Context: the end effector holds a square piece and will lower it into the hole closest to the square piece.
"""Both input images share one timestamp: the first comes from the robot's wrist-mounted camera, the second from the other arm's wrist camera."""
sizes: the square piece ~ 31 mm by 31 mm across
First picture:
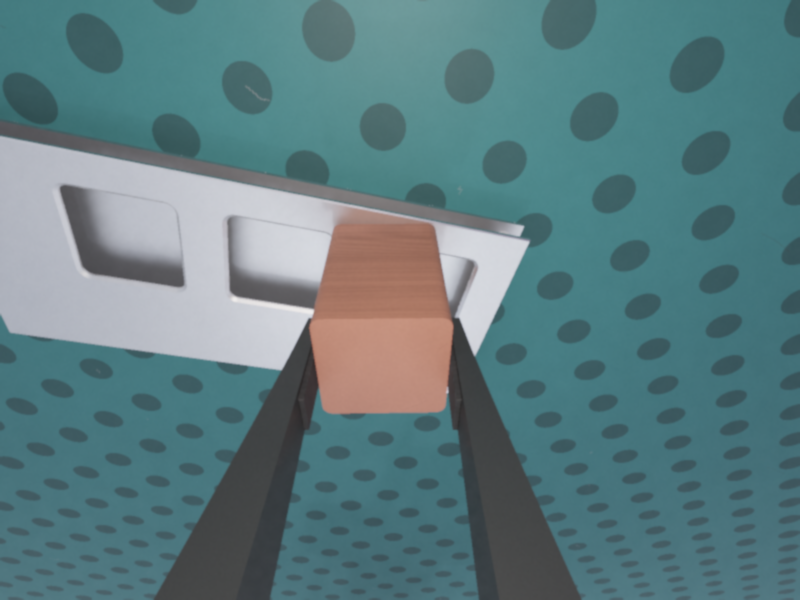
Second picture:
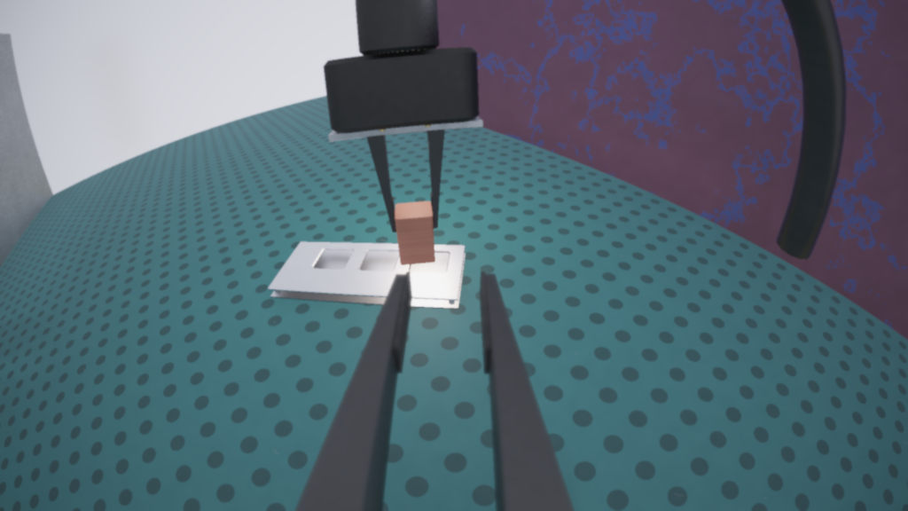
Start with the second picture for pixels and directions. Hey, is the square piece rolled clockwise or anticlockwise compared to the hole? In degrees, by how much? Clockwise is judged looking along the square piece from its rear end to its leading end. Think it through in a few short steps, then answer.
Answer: Across its leading end, its midline runs from (400, 256) to (434, 253)
Matched to the hole, that would run from (400, 254) to (434, 255)
So it's rolled about 12° anticlockwise
So: anticlockwise, 12°
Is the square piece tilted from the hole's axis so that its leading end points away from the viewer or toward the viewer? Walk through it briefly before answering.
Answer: If it were straight, the square piece would be seen about 56° from end-on
It's seen about 58° from end-on
Its rear end leans 58 - 56 = 2° away from the viewer, so its leading end points toward the viewer
So: toward
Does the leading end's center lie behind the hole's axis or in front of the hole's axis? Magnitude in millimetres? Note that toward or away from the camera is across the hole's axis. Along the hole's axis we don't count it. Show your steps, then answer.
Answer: The second picture: leading end at (417, 254), hole at (429, 261)
The first picture: leading end at (385, 268), hole at (417, 292)
Let g be the gap along the axis, d the offset away from the second picture's camera, and s the offset to the right in the second picture
s ≈ -10.6 mm
In the second picture it looks 6.9 mm out along the axis: 0.82 g + 0.58 d + 0.01 s = 6.9
In the first picture it looks -8.5 mm out along the axis: 0.62 g - 0.78 d + 0.06 s = -8.5
Solving: g = 0.9 mm, d = 10.8 mm
So: behind, 10.8 mm
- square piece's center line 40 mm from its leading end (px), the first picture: (383, 355)
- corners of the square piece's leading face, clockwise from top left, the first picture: (331, 224), (436, 223), (431, 306), (340, 307)
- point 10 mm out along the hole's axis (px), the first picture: (418, 312)
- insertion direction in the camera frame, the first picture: [-0.01, -0.63, 0.78]
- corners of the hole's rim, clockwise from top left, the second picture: (415, 250), (449, 251), (445, 272), (408, 271)
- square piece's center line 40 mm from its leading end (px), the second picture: (413, 214)
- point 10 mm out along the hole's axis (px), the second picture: (429, 251)
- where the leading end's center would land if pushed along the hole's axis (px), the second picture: (417, 255)
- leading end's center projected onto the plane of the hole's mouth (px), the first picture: (385, 266)
